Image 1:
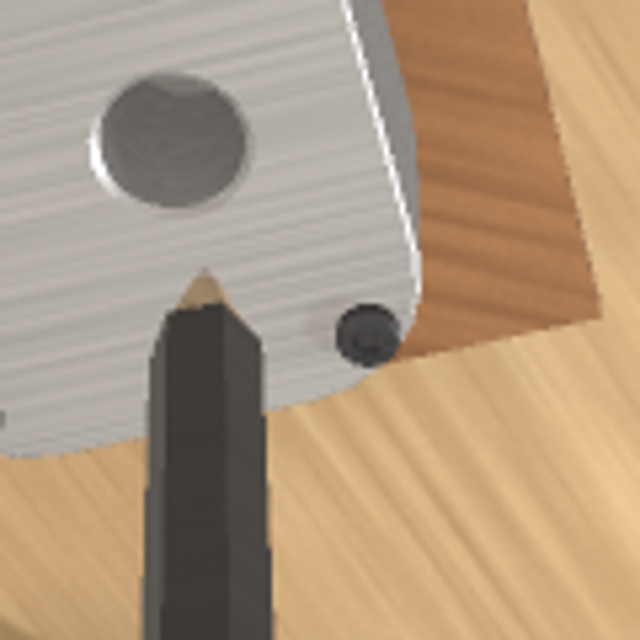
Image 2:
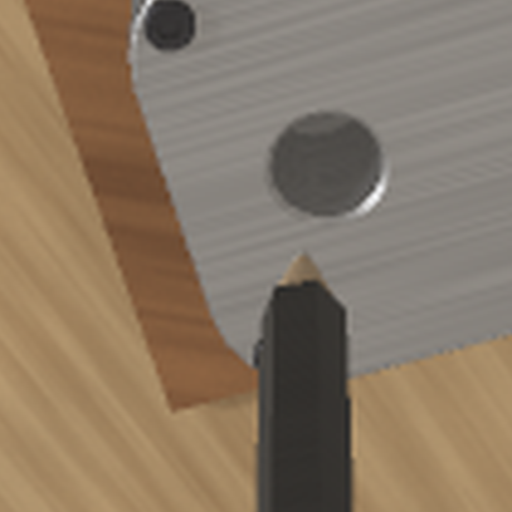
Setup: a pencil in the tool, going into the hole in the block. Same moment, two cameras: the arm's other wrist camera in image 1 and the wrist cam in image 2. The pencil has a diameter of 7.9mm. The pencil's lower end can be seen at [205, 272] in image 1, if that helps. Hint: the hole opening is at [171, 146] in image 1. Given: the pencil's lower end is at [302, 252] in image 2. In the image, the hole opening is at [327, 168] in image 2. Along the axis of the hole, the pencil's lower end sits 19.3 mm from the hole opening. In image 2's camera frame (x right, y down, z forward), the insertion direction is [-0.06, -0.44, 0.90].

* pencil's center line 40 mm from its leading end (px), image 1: [206, 575]
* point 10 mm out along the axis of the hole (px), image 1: [163, 206]
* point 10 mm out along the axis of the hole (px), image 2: [334, 211]
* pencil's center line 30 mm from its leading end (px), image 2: [304, 428]
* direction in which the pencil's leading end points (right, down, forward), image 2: [0.00, -0.47, 0.88]
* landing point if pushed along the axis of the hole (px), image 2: [292, 166]
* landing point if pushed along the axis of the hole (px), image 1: [217, 152]
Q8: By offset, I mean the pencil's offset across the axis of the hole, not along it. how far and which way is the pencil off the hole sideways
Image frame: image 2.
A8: 3 mm left
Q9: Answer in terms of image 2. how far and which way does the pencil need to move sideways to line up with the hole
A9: 3 mm right
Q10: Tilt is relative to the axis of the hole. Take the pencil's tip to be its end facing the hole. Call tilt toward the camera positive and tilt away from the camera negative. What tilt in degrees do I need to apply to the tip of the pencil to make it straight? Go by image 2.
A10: -2°
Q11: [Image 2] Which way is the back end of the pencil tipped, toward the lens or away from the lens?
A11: Away from the lens
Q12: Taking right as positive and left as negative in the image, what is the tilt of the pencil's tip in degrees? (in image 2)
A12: 3°
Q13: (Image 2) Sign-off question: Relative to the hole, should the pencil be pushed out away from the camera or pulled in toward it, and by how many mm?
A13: Out away from the camera, 1 mm
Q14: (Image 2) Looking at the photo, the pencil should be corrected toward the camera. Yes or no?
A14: No
